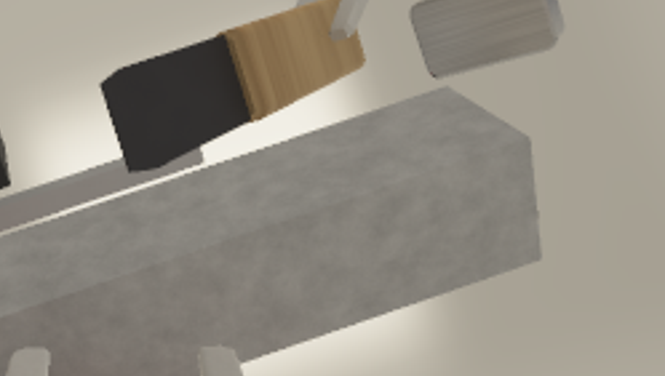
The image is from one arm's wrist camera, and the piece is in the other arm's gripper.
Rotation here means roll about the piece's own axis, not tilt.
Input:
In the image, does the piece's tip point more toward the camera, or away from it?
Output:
toward
